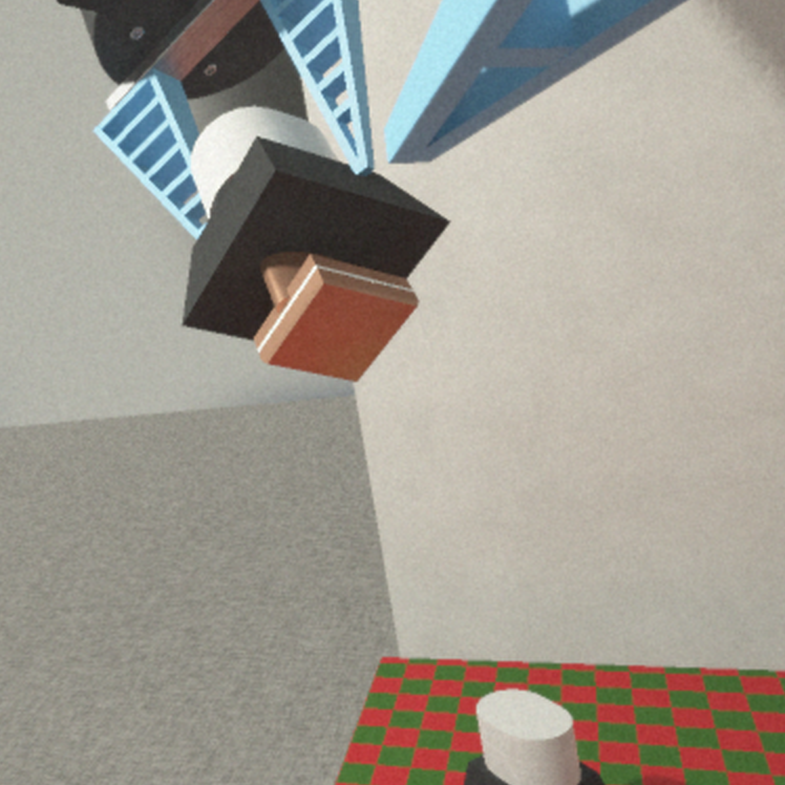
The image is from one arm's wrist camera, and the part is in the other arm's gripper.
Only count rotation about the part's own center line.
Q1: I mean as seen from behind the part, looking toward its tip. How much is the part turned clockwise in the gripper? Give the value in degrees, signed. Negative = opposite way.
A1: 15.0

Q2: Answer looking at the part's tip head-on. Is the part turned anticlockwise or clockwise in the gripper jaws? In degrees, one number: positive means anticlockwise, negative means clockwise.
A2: 15.0

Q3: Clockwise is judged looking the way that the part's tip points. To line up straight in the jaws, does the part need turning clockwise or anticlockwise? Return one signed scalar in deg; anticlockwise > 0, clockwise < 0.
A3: 15.0
